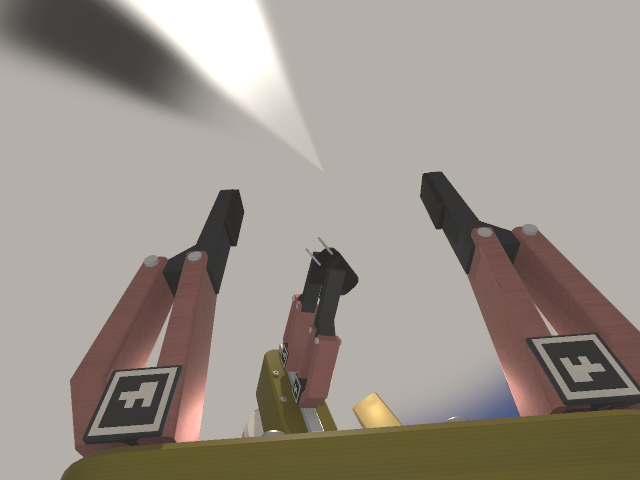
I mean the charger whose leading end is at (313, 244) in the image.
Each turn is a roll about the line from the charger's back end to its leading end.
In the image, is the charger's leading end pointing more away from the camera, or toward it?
Toward
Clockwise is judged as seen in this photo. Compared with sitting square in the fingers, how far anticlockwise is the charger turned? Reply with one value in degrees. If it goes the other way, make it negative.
+2
